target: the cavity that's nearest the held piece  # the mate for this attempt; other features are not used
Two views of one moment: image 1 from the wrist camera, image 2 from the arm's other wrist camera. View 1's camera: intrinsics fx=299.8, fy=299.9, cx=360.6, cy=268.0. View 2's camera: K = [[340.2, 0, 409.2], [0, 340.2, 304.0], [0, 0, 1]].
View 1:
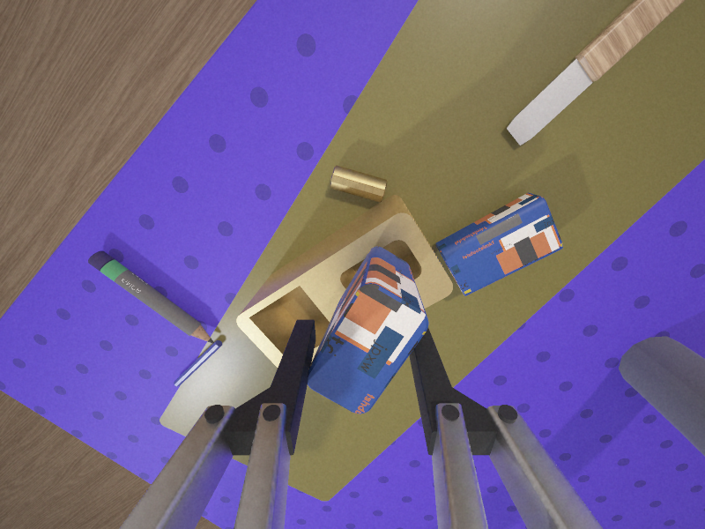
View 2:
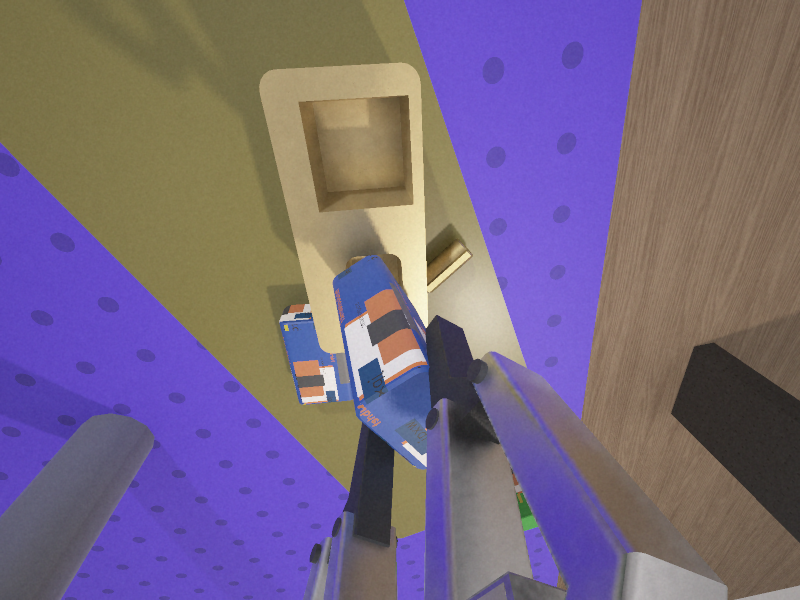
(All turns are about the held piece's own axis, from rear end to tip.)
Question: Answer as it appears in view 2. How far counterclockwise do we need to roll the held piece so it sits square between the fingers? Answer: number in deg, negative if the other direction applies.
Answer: 30.5
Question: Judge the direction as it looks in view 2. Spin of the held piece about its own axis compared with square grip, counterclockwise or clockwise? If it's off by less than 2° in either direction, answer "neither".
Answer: Clockwise
